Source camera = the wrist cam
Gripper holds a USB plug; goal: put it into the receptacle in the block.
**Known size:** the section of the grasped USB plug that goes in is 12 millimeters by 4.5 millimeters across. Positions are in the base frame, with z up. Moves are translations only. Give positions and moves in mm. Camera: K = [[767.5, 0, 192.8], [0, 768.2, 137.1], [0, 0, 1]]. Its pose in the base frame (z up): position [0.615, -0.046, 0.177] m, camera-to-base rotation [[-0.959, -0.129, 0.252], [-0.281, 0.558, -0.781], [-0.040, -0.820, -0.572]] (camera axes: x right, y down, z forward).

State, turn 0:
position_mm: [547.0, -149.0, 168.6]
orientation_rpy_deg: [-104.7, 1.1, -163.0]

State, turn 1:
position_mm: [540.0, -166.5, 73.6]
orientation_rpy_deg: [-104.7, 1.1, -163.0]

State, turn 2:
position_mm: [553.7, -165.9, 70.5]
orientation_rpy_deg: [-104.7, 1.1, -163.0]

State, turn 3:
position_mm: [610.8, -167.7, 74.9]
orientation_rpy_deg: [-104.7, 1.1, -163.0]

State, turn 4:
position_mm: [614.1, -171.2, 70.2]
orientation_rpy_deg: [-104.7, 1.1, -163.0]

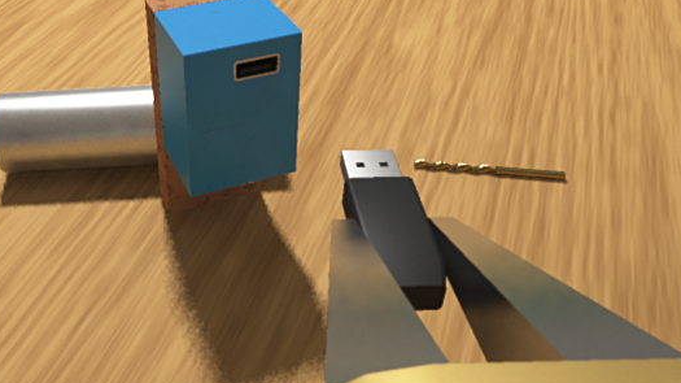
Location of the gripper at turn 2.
[553.7, -165.9, 70.5]
